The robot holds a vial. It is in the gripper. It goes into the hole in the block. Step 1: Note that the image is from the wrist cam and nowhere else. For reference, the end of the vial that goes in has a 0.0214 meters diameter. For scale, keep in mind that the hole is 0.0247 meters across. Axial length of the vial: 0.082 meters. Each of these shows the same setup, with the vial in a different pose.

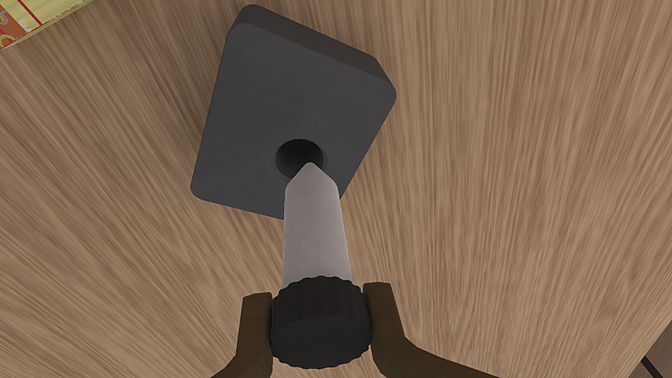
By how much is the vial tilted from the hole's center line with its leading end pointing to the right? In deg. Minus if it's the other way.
0
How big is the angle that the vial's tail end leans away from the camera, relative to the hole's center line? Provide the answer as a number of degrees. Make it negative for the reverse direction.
0
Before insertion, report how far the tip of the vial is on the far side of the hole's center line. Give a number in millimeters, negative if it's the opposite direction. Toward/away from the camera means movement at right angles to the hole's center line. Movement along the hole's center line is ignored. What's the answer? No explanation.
-9.0
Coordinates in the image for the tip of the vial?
x=309, y=167
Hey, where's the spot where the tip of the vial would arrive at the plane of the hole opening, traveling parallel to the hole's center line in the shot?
x=308, y=146
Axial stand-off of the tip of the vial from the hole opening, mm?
18.6 mm

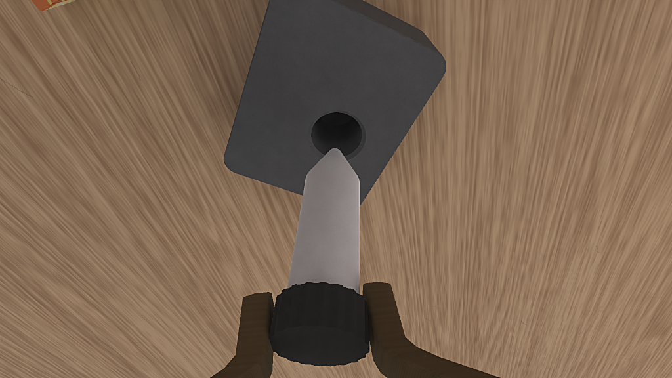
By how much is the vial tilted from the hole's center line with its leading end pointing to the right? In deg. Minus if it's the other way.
3
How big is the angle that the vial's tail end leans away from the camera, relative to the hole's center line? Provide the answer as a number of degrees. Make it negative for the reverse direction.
6
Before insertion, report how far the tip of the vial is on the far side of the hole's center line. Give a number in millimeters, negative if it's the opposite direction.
-2.7
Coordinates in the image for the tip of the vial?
x=334, y=153
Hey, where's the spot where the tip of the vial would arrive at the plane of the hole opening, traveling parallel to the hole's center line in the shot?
x=334, y=132
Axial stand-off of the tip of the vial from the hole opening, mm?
18.4 mm

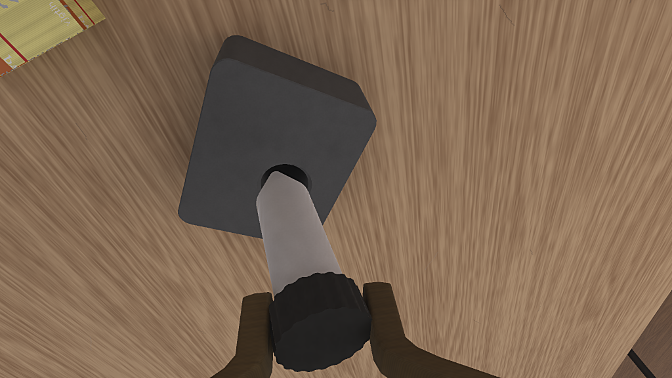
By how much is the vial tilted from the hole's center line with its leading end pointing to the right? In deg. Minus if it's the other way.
-9
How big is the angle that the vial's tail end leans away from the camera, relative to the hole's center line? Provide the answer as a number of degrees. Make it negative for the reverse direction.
-3
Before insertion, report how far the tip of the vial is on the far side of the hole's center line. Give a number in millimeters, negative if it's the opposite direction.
-18.1
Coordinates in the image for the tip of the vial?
x=275, y=176
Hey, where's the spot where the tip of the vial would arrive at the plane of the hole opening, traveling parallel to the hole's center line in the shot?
x=275, y=155
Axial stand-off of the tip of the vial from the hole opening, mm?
17.4 mm
